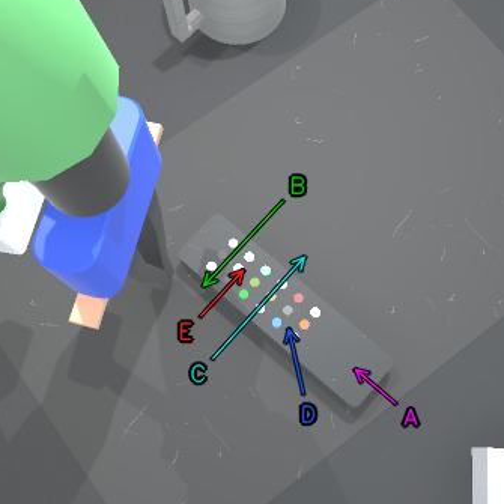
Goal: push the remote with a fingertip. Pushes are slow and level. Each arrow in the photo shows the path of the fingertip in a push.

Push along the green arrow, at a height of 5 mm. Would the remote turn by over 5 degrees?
Yes.
